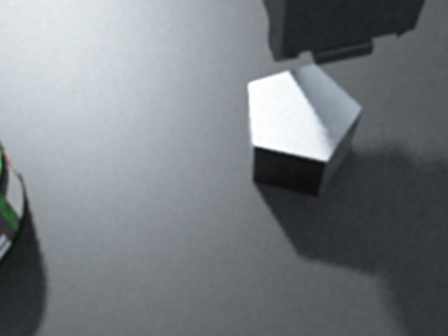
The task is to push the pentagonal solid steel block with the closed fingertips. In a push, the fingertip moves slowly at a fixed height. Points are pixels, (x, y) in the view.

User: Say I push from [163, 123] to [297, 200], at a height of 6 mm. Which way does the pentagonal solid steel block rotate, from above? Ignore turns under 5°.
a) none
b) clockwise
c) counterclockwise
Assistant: c
